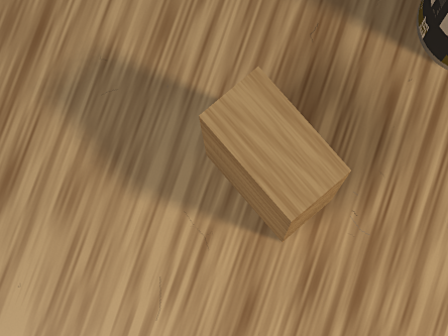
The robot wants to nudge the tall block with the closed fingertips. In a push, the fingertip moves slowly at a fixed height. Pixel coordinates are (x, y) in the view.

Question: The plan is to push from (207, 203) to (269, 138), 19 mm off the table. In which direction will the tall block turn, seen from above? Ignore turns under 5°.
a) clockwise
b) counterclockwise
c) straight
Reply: a
